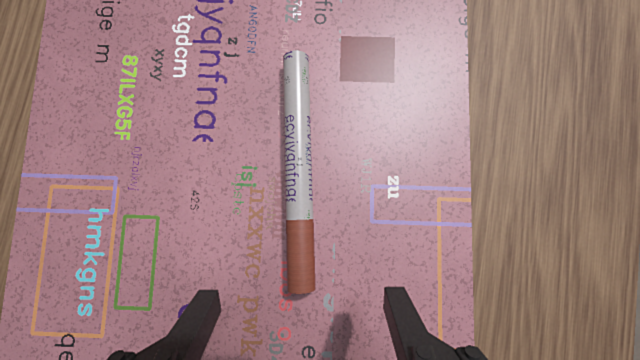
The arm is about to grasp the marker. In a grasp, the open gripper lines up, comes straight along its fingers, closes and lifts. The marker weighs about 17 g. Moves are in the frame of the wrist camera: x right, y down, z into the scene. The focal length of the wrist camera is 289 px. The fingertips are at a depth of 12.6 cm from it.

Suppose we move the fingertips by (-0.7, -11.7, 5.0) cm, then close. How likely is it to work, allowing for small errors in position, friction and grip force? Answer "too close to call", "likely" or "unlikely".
too close to call

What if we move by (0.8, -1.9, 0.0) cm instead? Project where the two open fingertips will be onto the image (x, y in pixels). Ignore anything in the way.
(237, 257) and (401, 254)
